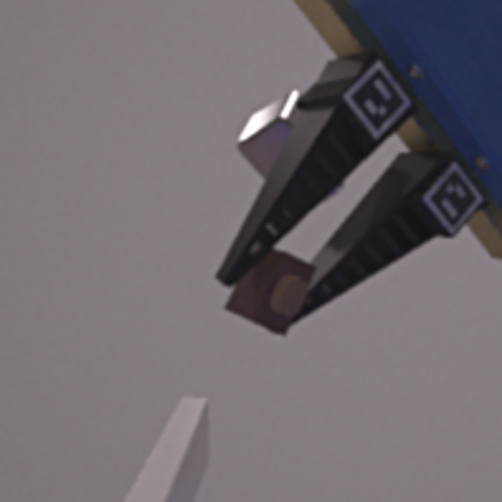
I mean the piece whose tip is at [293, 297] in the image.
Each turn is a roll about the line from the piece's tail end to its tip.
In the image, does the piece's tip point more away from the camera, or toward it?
toward
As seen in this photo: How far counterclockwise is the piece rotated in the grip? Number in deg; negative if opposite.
+19
